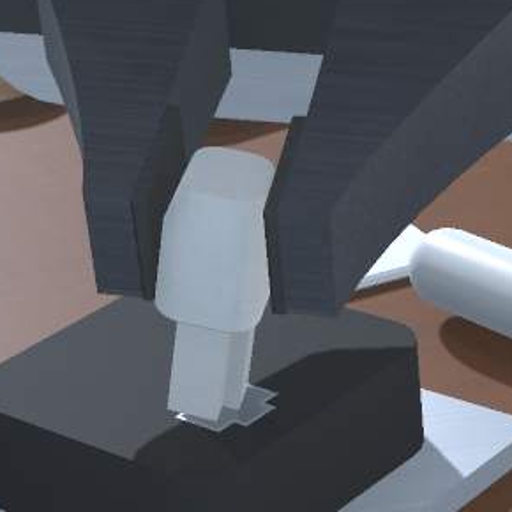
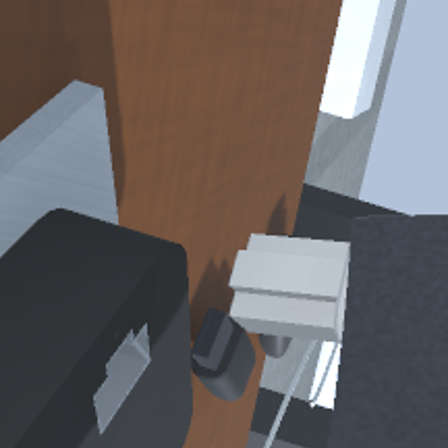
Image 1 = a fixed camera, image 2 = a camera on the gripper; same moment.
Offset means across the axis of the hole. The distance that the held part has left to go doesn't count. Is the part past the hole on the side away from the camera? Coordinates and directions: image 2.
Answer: Yes
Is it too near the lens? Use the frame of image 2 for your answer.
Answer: No
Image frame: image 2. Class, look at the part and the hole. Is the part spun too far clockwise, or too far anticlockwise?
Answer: anticlockwise
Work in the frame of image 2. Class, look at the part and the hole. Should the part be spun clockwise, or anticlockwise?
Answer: clockwise
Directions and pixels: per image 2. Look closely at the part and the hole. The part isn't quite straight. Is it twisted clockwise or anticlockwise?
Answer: anticlockwise
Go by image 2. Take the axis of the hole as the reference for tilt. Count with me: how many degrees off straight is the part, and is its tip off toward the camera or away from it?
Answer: 12 degrees, away from the camera.
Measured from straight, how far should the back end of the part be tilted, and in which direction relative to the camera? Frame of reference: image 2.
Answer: 12°, away from the camera
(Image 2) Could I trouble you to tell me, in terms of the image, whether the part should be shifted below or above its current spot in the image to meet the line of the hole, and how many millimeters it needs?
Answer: Below, 16.6 mm
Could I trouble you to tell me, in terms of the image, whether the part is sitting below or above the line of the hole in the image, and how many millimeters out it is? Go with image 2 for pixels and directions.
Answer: Above, 16.6 mm
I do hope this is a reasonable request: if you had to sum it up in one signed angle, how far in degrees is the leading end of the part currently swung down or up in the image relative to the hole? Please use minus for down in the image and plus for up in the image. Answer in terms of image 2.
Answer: -9°
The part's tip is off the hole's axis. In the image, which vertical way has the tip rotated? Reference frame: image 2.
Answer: Down
